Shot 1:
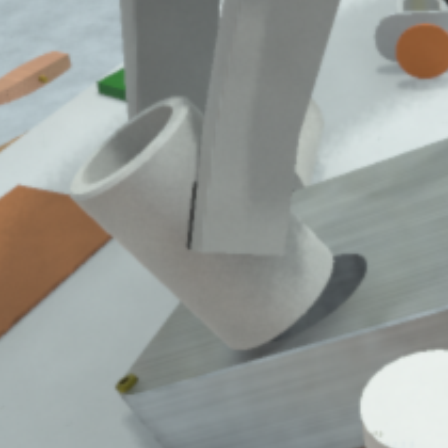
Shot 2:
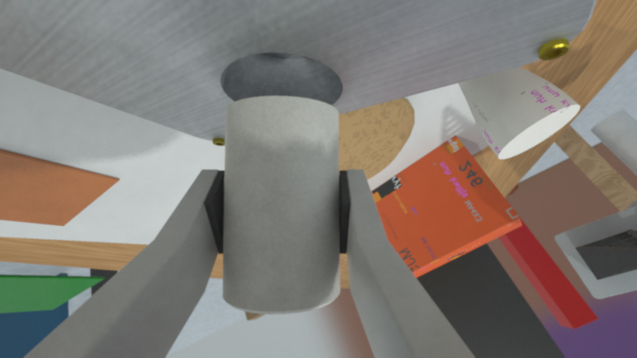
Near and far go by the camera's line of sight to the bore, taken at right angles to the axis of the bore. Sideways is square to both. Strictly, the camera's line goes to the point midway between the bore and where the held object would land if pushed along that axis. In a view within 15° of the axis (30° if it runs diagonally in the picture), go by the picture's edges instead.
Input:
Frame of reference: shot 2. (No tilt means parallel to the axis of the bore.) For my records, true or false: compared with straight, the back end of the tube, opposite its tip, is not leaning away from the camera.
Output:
False
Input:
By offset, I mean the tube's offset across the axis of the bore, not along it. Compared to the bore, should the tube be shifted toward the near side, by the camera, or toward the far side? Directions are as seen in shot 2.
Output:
Toward the near side, 5.6 mm.
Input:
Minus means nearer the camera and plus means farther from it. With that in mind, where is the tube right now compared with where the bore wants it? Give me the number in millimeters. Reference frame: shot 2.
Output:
+5.6 mm
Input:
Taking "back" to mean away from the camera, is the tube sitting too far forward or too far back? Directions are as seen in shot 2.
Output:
too far back
